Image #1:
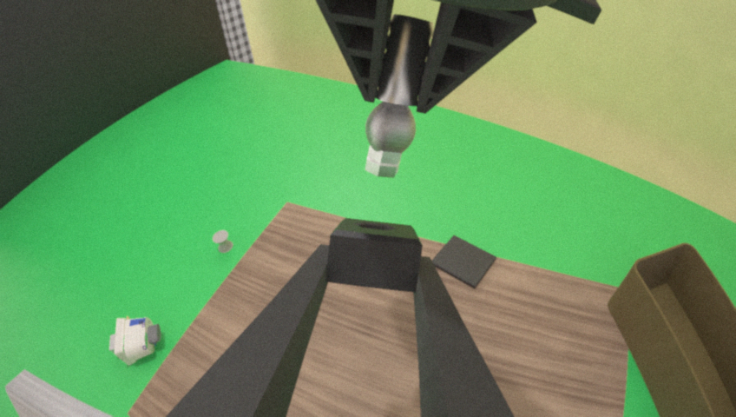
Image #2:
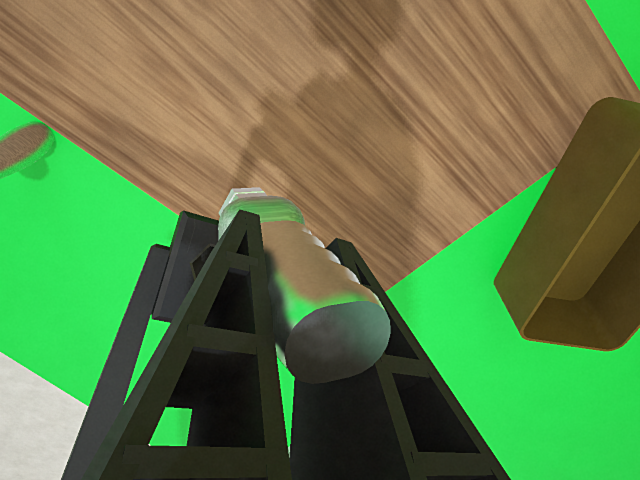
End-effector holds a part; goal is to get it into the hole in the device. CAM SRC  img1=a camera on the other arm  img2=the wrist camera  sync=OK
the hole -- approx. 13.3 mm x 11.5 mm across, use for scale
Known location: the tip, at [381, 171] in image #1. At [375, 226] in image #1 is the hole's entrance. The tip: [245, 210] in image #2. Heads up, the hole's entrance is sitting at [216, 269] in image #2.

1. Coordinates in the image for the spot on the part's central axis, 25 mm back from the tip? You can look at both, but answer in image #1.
[395, 106]
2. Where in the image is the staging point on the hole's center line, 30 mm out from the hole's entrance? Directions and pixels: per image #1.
[385, 136]
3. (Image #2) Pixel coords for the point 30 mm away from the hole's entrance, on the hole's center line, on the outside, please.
[237, 281]
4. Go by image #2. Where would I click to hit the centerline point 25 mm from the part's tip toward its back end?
[272, 248]
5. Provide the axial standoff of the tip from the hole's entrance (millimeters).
18.1 mm
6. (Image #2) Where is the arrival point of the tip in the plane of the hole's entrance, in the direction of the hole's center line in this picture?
[232, 213]
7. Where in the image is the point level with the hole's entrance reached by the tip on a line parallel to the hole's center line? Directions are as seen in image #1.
[375, 219]
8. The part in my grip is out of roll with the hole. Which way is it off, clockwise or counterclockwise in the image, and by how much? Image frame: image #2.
Counterclockwise, by 20.9°.
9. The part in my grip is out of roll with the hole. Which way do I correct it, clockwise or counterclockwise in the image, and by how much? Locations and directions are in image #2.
Clockwise, by 20.9°.
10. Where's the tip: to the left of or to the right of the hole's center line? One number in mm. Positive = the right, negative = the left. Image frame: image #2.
4.3
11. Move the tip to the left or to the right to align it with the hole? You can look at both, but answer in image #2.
left
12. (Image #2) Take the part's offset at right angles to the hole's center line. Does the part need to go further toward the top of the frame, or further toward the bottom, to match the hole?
Further toward the bottom
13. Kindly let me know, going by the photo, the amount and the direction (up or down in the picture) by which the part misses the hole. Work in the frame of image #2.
Up, 15.6 mm
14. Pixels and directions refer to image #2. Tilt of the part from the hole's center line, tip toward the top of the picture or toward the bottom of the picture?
up
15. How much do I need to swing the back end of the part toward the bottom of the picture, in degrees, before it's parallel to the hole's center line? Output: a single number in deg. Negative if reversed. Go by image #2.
-19.1
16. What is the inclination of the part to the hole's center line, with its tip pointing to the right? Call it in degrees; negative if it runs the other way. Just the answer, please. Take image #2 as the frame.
-0.3
